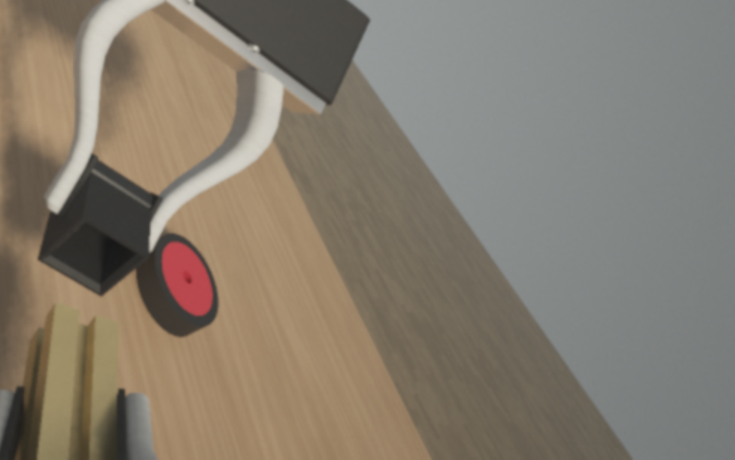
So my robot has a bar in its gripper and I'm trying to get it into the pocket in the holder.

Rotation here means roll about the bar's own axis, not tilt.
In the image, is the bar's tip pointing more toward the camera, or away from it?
Away
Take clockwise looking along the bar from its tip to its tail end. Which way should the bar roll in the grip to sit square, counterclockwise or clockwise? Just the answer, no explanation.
Clockwise
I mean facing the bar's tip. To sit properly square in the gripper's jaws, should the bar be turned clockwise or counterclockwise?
Clockwise
